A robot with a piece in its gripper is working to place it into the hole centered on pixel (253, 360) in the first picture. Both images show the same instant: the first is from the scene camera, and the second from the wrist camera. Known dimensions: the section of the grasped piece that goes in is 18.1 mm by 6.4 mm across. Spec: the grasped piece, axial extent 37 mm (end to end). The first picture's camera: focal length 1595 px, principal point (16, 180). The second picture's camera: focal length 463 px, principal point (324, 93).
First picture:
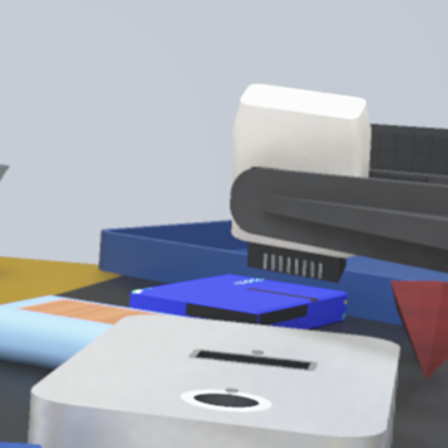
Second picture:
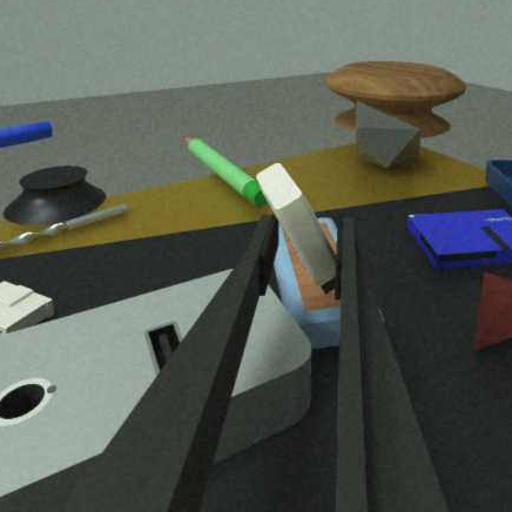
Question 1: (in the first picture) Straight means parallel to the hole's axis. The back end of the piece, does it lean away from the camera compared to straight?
No
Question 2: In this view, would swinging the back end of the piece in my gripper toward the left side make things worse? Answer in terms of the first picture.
Yes
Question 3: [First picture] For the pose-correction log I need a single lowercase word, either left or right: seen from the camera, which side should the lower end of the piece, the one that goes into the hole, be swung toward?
left
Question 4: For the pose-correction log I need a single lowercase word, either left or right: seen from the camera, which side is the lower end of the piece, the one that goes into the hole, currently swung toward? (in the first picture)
right
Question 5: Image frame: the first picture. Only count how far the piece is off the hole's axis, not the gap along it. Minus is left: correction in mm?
-6 mm
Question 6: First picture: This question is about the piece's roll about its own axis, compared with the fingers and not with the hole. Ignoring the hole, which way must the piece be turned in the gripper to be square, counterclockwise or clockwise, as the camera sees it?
It must be turned clockwise in the gripper.
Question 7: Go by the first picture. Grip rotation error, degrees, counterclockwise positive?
+28°
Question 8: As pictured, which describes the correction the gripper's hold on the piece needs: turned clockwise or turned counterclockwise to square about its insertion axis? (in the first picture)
It needs to be turned clockwise.
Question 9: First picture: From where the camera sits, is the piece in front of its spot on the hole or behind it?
behind
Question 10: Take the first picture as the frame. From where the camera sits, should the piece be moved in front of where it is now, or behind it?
in front
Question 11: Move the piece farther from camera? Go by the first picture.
No
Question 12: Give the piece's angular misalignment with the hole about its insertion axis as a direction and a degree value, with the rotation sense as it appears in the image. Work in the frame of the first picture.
clockwise 8 deg
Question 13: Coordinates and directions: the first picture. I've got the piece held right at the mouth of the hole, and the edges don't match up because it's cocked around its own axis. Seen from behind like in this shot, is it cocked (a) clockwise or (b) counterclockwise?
a
